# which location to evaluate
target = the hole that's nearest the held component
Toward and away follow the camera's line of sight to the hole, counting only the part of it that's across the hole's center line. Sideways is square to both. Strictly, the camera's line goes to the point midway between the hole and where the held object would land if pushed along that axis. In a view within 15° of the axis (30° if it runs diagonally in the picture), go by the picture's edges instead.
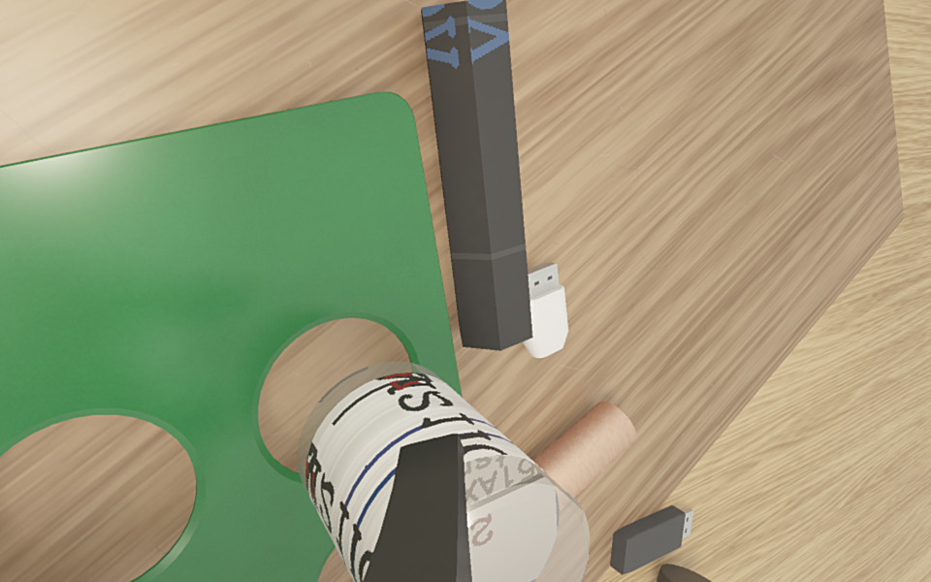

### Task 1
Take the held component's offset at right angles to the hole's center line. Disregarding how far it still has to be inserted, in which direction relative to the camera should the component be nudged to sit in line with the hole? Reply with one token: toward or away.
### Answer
toward

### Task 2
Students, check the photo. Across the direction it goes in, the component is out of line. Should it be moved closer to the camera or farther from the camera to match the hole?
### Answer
Closer

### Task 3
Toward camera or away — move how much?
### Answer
1.8 mm toward the camera.

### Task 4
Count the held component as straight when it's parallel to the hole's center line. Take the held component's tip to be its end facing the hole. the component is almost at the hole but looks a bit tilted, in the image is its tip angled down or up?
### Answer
its tip is angled up.

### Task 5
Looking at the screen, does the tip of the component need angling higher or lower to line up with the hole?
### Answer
Lower

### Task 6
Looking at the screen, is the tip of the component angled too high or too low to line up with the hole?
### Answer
Too high

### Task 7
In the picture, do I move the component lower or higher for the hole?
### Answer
Move it higher in the picture.

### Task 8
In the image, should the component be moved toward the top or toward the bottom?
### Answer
Top

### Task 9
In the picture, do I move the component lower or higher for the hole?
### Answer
Move it higher in the picture.
